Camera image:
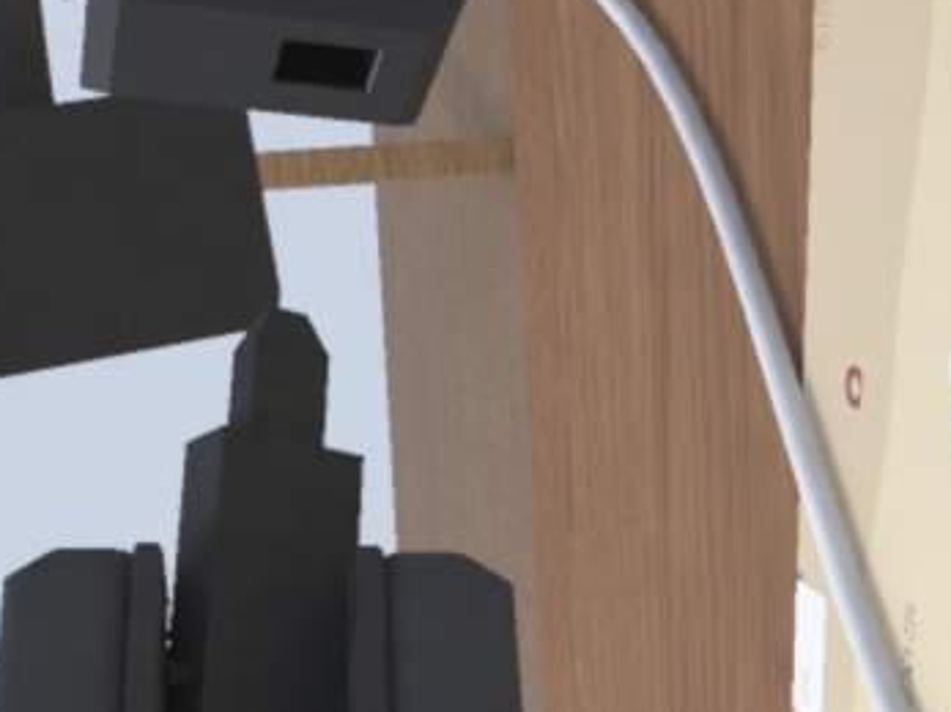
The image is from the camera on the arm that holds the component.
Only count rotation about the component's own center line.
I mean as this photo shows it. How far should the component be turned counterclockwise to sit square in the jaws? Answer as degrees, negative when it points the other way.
28.6
